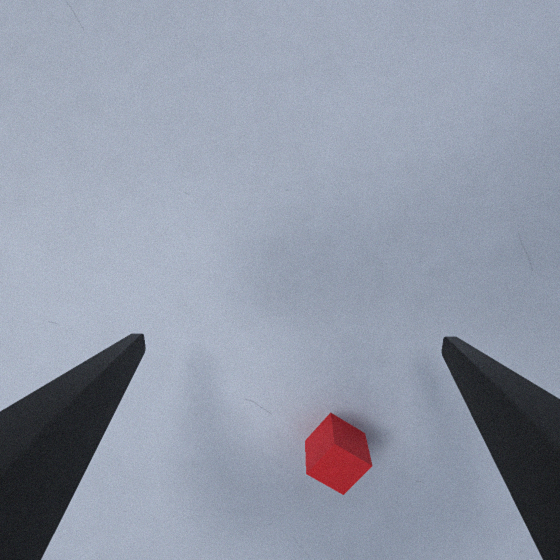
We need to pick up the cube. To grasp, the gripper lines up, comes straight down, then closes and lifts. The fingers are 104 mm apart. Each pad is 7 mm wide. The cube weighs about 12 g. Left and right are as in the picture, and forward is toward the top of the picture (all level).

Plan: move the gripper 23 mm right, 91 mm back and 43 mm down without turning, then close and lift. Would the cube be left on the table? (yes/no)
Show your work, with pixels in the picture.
Open fingertips: (234, 455) and (435, 459)
Their height above the table: 14 mm
Way in: clear.
The fingers overlap it by 10 mm from their tips.
Width at the pads: 32 mm
Once gripped, the pads press on it head-on.
Weight: about 12 g
Center of mass: (336, 452), 2 mm horizontally from the middle of where it's gripped
The pads can hold that.
Answer: no
